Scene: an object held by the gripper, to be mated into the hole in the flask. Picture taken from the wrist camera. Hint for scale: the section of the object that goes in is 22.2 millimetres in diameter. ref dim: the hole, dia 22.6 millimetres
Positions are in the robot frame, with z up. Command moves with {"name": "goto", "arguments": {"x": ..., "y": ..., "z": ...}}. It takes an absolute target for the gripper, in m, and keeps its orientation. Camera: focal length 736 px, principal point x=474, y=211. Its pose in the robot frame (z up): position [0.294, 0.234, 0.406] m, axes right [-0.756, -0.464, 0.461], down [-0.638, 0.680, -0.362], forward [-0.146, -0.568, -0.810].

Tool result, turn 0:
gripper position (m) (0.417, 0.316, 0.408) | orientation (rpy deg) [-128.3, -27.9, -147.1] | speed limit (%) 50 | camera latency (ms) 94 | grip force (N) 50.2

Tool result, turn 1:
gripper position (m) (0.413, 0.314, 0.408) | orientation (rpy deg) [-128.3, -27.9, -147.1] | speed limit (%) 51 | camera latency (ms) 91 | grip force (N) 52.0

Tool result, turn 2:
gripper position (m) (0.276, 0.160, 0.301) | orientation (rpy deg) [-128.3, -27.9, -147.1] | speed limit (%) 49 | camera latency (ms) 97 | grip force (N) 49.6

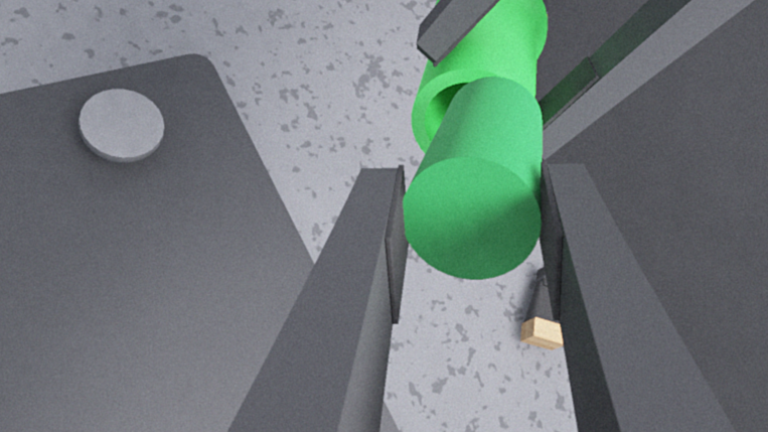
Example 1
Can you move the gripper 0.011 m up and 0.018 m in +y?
{"name": "goto", "arguments": {"x": 0.276, "y": 0.178, "z": 0.312}}
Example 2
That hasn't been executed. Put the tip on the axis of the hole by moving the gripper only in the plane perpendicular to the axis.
{"name": "goto", "arguments": {"x": 0.276, "y": 0.164, "z": 0.293}}
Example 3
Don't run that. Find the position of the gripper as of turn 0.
(0.417, 0.316, 0.408)
